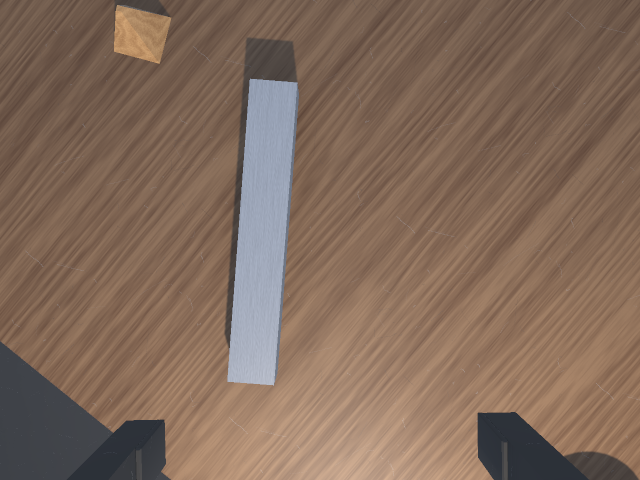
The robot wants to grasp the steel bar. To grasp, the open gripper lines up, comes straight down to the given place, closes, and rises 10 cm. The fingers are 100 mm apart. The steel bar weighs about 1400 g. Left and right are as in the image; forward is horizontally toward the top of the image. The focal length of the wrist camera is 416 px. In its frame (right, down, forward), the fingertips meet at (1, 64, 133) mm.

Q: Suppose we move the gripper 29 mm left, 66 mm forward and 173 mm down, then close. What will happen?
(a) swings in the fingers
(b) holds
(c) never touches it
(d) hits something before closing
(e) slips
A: b
